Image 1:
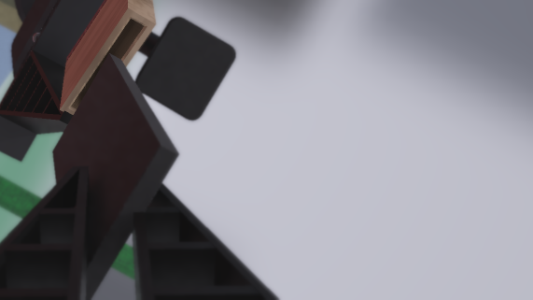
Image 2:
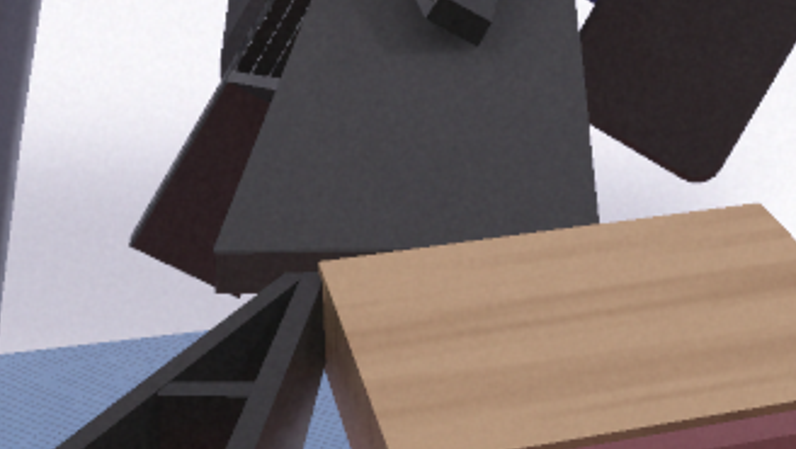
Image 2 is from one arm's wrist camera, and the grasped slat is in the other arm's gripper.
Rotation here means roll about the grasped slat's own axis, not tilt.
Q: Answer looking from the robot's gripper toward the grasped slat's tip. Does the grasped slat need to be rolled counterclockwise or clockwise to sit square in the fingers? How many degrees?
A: Counterclockwise, 31°
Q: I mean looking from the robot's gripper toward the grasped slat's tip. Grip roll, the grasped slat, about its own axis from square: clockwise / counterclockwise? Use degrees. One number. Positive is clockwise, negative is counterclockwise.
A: 31
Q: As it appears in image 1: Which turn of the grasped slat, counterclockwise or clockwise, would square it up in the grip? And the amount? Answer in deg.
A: Counterclockwise, 31°
